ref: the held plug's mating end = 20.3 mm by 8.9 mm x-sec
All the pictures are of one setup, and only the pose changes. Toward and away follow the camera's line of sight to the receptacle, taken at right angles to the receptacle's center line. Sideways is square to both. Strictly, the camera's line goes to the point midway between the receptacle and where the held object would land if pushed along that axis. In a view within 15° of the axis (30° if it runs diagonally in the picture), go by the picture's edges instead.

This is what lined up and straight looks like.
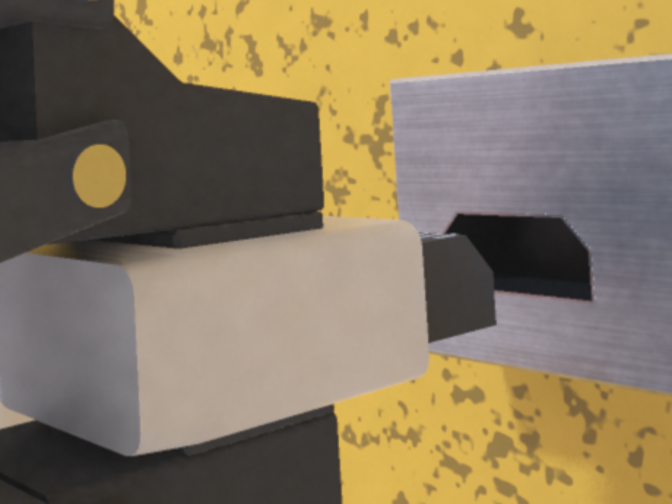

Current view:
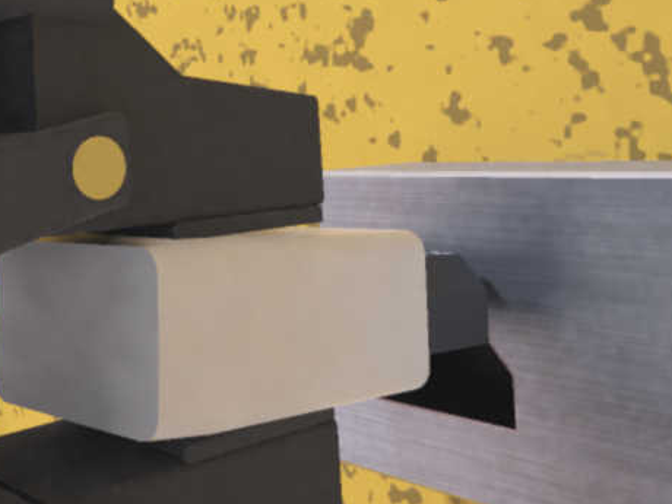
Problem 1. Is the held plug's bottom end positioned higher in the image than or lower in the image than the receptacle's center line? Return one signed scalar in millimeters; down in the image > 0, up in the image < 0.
-8.7
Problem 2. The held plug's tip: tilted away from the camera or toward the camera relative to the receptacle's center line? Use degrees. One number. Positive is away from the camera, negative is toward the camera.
5
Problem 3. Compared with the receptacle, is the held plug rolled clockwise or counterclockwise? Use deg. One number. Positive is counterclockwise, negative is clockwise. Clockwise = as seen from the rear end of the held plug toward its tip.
1
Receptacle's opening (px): (434, 369)
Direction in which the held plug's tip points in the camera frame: [0.75, 0.08, 0.65]

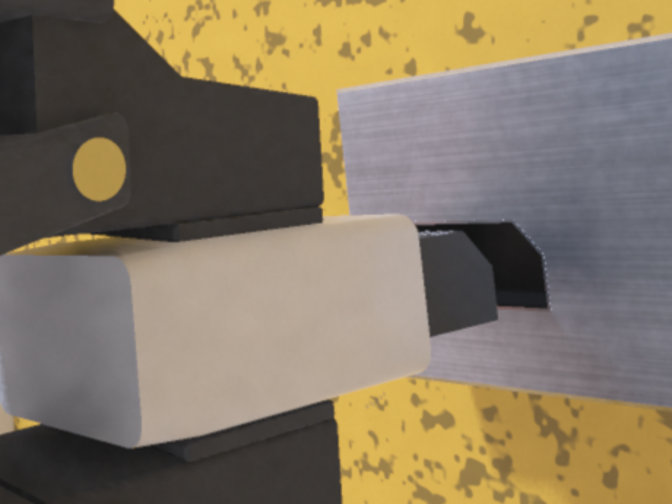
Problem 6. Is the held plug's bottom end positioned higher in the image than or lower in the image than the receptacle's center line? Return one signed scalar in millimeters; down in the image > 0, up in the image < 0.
0.0
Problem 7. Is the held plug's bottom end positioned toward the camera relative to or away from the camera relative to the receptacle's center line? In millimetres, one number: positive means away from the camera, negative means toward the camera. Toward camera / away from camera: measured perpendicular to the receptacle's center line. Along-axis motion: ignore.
0.1
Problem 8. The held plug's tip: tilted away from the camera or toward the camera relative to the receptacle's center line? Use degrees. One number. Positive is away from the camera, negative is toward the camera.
0
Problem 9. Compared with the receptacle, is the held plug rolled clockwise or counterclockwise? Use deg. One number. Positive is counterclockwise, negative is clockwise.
0
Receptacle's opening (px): (462, 263)
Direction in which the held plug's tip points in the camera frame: [0.79, 0.00, 0.61]

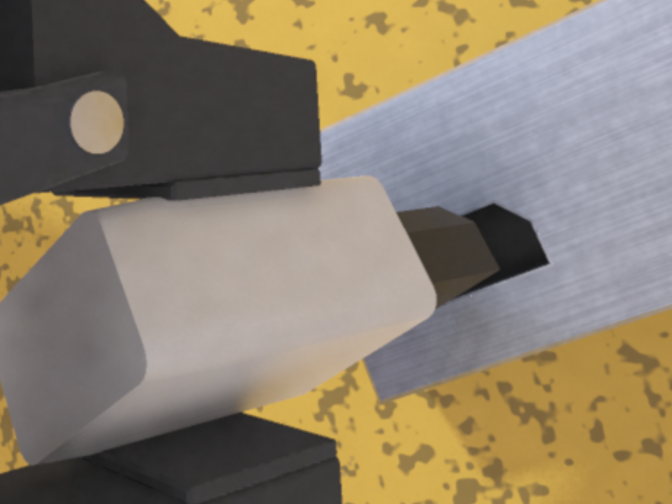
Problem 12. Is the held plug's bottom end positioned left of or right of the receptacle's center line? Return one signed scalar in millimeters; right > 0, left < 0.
0.1
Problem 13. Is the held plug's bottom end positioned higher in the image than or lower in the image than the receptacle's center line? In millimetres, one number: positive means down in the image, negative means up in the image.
-0.1
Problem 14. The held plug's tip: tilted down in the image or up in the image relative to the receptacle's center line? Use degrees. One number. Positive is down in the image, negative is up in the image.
-3
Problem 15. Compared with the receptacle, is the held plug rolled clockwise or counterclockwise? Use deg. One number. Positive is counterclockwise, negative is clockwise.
9
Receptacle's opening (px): (456, 257)
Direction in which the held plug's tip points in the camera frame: [0.79, 0.00, 0.61]

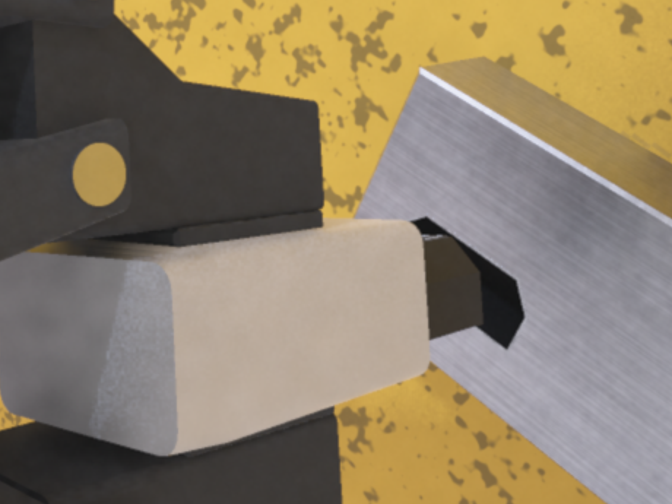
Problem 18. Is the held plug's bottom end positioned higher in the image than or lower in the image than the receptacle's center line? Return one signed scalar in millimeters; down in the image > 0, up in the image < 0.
-2.9
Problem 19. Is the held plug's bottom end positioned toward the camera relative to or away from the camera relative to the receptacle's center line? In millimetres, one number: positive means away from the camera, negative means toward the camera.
-8.9
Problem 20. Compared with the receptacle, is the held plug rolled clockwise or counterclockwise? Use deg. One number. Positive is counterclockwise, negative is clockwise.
34
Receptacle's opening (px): (456, 274)
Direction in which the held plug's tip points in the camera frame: [0.72, 0.02, 0.69]

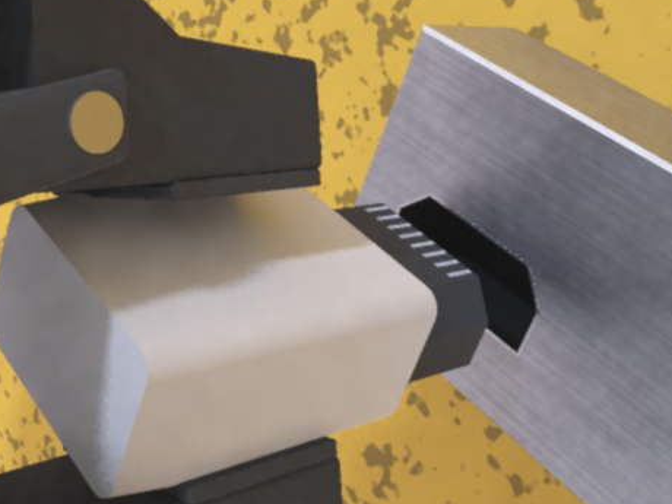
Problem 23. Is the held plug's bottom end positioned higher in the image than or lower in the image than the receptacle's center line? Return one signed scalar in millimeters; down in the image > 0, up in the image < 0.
-0.1
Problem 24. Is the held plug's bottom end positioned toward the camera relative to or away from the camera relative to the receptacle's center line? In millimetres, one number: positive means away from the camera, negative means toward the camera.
0.0
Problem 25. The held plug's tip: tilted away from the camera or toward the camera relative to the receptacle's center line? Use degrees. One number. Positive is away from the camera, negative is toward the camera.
0
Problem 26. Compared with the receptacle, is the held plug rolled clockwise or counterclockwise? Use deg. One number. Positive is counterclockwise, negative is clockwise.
0
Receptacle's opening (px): (461, 263)
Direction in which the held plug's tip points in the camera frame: [0.79, 0.00, 0.61]

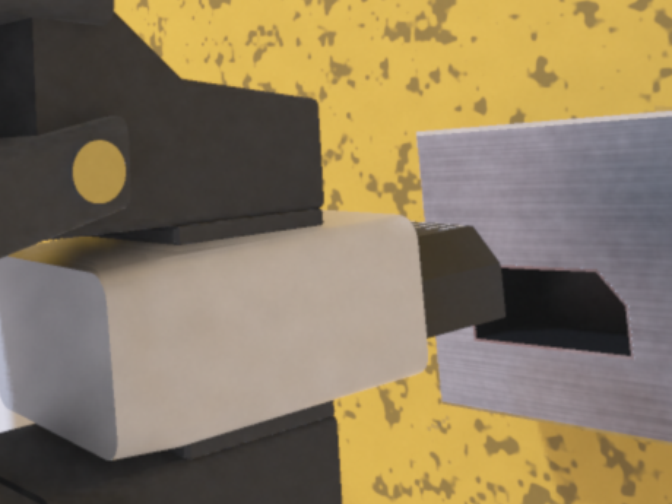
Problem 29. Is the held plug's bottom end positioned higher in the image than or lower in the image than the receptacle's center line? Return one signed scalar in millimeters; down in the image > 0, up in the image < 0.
-7.6
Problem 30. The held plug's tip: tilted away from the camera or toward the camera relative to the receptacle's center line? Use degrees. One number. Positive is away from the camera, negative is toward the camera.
-5
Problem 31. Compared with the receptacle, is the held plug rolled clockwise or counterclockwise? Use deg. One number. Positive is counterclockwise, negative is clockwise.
-2
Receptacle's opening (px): (544, 307)
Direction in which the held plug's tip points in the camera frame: [0.84, -0.05, 0.55]
